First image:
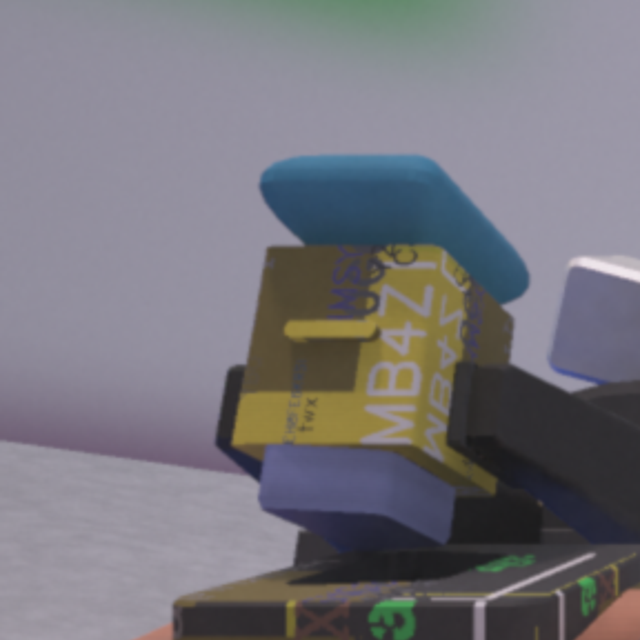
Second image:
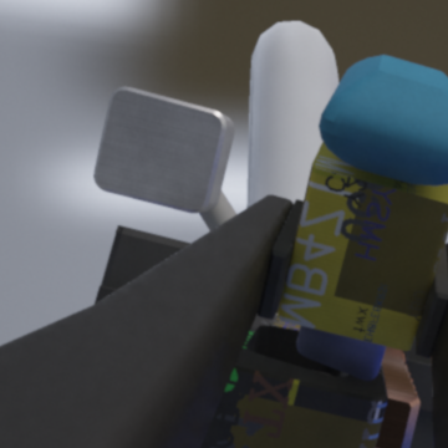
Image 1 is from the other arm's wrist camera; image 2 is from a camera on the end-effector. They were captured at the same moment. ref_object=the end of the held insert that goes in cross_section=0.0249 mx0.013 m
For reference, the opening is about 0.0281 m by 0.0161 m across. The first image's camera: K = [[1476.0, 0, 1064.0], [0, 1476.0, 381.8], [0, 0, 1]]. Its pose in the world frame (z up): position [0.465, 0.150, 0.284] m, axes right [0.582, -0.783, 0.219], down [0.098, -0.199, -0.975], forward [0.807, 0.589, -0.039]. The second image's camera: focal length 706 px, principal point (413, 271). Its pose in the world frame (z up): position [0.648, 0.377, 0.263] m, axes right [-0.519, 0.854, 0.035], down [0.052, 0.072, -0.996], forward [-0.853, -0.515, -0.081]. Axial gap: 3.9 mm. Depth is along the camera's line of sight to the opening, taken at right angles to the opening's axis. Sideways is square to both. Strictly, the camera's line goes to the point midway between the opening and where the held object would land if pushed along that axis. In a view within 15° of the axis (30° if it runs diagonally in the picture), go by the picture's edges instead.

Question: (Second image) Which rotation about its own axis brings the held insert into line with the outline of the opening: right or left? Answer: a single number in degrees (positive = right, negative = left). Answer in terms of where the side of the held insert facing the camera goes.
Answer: 0.0

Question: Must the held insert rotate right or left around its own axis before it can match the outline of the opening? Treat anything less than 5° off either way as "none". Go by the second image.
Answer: none

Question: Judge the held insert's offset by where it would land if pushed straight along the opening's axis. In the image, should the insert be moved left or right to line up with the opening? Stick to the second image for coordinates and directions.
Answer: Left

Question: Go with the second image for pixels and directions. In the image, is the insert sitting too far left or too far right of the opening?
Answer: Right

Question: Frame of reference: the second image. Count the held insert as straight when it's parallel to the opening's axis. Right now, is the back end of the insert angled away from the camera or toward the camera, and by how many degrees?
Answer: Toward the camera, 18.7 degrees

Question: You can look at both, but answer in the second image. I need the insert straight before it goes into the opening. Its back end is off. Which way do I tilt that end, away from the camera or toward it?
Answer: Away from the camera.

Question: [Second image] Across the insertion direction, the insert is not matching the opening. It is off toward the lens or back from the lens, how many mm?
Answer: Toward the lens, 1 mm.
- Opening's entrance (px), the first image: (409, 566)
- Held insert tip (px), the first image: (363, 531)
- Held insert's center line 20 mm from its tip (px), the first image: (387, 365)
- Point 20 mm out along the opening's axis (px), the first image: (408, 390)
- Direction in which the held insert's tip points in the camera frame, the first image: [0.00, 0.95, -0.30]
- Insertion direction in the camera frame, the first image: [0.00, 1.00, 0.02]
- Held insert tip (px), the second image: (341, 333)
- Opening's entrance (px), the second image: (300, 346)
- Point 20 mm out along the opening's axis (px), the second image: (330, 228)
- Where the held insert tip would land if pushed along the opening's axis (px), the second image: (335, 356)
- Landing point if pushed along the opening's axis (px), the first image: (363, 565)

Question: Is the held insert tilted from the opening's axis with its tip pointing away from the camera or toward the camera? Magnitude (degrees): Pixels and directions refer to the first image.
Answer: 17.2° toward

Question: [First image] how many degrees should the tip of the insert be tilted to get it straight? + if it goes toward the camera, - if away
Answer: -17.2°
